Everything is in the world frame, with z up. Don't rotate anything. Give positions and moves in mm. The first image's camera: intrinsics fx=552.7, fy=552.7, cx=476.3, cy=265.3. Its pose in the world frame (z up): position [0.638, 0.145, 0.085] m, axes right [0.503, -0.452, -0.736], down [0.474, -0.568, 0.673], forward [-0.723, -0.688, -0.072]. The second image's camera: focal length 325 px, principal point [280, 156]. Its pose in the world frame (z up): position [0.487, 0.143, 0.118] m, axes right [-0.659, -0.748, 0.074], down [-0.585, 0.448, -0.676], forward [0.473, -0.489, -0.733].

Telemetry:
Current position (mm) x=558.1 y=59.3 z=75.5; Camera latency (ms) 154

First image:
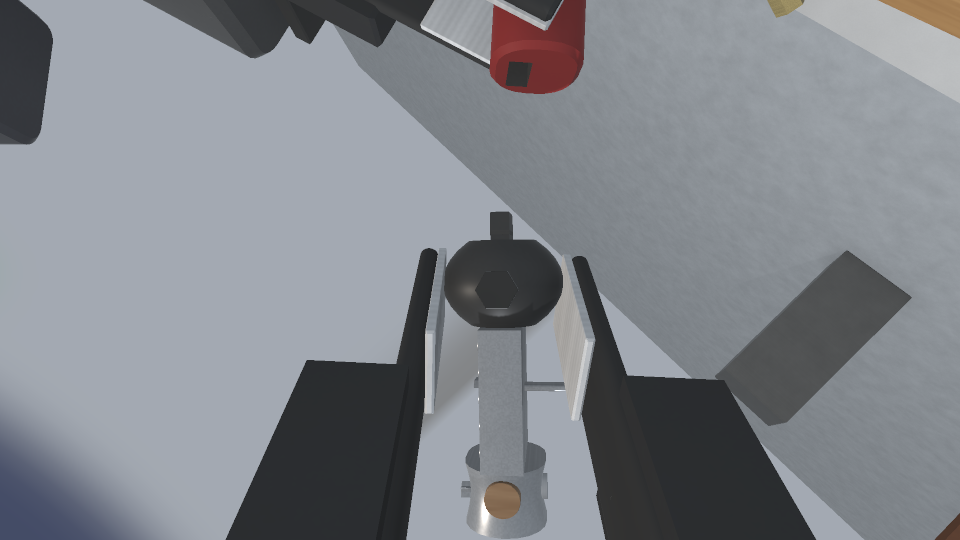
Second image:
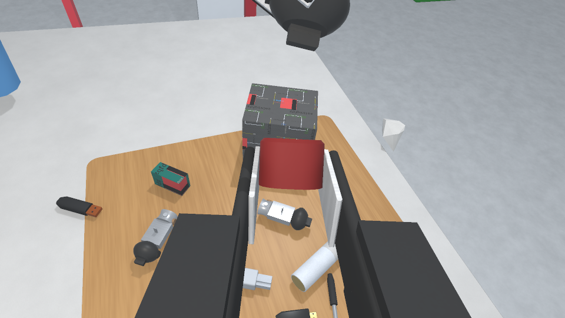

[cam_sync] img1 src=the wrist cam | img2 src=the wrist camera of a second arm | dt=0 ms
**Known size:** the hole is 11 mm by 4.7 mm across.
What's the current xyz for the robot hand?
x=558.1 y=59.3 z=75.5

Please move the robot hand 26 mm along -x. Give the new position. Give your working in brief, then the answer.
Now at x=558.1 y=59.3 z=75.5
Move by x=-26.0 y=0.0 z=0.0
x: 558.1 - 26.0 = 532.1
y: 59.3 + 0.0 = 59.3
z: 75.5 + 0.0 = 75.5
Final answer: x=532.1 y=59.3 z=75.5

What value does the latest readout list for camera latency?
154 ms
